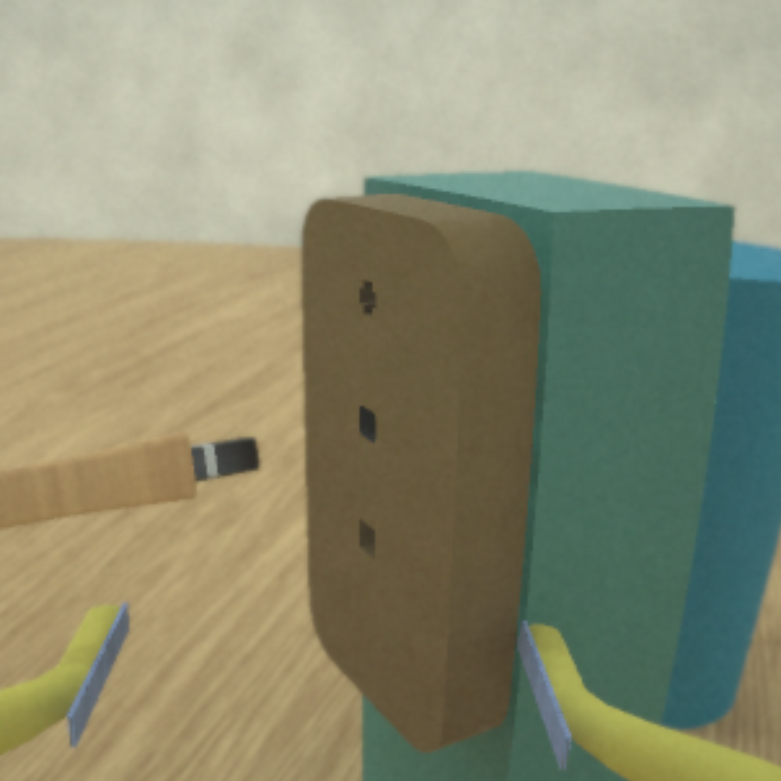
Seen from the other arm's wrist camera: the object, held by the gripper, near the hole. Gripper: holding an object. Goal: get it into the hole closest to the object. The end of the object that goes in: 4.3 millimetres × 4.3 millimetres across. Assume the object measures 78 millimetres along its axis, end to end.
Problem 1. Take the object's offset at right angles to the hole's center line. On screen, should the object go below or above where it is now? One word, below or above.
above
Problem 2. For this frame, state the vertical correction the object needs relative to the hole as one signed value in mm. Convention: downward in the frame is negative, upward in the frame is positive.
+0.9 mm
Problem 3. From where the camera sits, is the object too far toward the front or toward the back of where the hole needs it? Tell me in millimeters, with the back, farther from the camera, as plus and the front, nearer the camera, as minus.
-1.7 mm
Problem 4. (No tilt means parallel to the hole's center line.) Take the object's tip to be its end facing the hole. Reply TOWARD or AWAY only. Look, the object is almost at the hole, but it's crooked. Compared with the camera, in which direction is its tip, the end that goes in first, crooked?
AWAY
